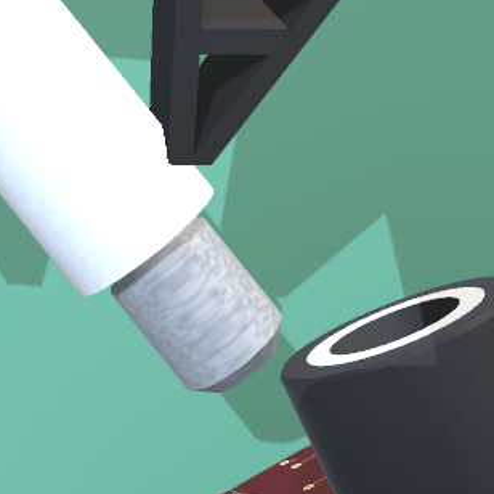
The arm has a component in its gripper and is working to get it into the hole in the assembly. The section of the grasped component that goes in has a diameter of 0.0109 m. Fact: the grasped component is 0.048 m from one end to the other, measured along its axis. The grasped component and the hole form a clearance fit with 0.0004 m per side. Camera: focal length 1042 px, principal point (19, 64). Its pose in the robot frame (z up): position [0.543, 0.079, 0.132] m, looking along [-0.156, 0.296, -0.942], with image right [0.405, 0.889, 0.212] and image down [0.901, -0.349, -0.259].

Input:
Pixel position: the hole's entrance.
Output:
(393, 326)
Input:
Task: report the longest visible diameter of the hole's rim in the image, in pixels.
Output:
140
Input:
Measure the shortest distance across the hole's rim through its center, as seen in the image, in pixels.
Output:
29
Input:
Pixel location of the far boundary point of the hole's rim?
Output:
(383, 315)
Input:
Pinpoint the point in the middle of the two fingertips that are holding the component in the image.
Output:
(19, 137)
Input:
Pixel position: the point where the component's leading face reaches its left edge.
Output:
(210, 388)
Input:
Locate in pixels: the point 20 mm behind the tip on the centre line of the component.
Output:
(104, 189)
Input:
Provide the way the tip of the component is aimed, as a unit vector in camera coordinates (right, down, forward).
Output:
[0.63, 0.78, -0.05]
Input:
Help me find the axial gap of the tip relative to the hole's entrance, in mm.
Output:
1.2
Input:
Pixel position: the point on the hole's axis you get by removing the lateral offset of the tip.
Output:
(387, 312)
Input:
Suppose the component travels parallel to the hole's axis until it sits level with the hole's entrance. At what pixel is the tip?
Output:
(250, 376)
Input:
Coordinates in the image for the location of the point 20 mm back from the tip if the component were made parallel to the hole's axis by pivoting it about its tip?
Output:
(149, 160)
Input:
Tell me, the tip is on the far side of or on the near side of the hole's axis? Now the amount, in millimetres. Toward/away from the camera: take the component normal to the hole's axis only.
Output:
3.6 mm to the far side
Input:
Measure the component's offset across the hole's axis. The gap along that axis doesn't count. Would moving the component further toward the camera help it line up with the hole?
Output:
Yes
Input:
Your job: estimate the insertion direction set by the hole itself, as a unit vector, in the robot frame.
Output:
[1.00, 0.00, 0.00]
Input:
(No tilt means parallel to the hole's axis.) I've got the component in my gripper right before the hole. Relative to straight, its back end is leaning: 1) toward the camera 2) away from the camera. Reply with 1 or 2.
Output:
1
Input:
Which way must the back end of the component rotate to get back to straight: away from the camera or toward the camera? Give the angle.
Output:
Away from the camera, 8°
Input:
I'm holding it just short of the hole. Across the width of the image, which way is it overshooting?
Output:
To the left.
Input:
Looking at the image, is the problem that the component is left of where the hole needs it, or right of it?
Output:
It's left of it.
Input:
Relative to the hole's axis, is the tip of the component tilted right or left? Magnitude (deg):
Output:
14 deg right
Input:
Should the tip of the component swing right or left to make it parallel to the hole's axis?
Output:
Left
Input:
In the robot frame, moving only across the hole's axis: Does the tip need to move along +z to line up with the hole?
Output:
Yes
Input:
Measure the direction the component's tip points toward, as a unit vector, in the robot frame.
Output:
[0.96, 0.27, -0.02]
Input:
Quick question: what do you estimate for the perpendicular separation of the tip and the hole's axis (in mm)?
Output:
13.5
